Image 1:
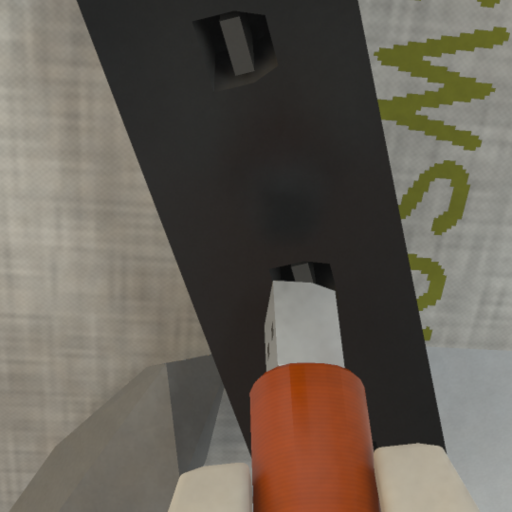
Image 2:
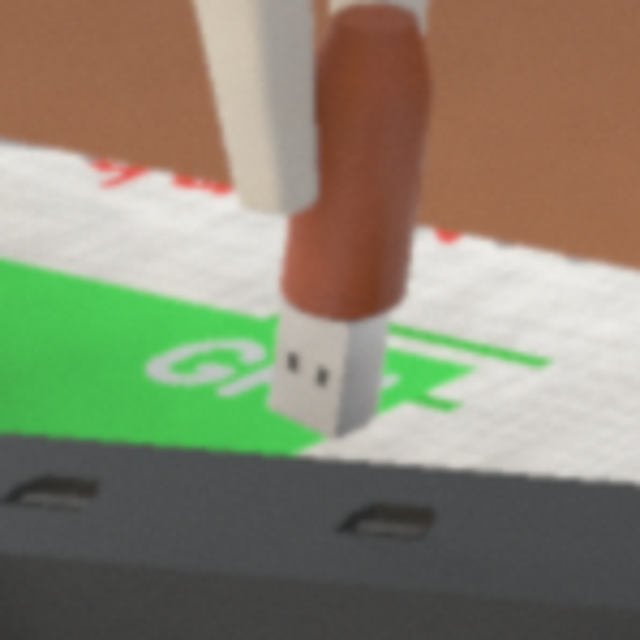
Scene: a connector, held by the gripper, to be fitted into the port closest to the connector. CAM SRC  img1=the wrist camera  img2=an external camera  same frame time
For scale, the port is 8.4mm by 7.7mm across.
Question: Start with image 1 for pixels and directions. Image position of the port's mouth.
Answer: (305, 288)
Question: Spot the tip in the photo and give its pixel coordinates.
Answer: (299, 303)
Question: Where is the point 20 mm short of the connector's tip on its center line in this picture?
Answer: (312, 457)
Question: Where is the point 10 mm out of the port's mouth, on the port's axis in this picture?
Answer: (311, 338)
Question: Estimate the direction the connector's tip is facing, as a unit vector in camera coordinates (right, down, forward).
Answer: [-0.06, -0.70, 0.72]
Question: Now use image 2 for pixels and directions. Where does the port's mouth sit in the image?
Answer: (389, 520)
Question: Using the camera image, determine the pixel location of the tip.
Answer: (328, 414)
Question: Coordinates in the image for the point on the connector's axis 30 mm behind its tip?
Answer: (365, 112)
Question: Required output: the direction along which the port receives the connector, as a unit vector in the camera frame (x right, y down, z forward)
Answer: [0.04, 0.96, 0.29]
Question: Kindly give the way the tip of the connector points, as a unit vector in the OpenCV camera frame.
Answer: [-0.14, 0.91, 0.39]
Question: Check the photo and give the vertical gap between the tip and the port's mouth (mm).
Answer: 9.9 mm
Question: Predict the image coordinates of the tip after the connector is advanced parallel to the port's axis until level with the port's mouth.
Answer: (334, 516)
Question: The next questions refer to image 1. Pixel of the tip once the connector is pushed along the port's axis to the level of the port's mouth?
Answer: (294, 255)
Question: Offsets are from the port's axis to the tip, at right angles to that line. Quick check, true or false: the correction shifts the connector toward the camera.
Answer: False
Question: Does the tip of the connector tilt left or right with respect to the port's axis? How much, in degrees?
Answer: right, 1 degree
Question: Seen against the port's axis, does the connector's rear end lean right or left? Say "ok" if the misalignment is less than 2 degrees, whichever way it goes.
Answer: ok
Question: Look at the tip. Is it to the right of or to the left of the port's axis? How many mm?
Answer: left, 0.9 mm
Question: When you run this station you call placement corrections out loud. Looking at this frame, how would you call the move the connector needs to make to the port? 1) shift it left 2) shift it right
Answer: 2
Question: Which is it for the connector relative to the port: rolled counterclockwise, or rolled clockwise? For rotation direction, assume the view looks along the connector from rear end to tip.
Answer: clockwise
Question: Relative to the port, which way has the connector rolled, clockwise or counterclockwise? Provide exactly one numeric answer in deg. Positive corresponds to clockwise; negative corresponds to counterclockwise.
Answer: 21
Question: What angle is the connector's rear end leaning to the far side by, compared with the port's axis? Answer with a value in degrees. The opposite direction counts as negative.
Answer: 11
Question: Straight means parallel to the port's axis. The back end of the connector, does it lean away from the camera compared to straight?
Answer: Yes
